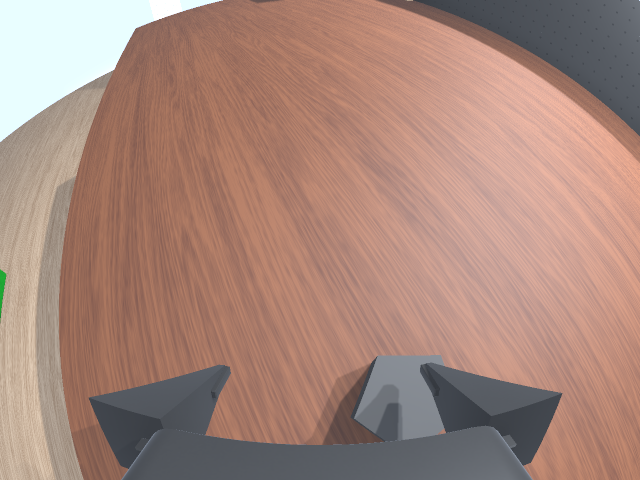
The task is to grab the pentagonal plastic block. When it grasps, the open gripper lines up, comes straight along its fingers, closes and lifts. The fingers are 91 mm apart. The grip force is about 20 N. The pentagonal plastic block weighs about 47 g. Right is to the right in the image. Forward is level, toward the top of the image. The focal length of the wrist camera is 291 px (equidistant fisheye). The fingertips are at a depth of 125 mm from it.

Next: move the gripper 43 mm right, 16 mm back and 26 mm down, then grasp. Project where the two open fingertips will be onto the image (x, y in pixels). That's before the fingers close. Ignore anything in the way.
(320, 408) and (476, 392)

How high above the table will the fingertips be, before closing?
13 mm

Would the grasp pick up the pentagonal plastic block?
Yes.

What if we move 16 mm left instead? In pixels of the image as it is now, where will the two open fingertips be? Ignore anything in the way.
(201, 367) and (388, 371)

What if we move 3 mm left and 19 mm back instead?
(221, 406) and (416, 406)

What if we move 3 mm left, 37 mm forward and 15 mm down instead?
(240, 310) and (400, 308)

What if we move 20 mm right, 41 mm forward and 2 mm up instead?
(276, 292) and (446, 288)

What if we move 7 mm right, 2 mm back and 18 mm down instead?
(253, 379) and (423, 375)
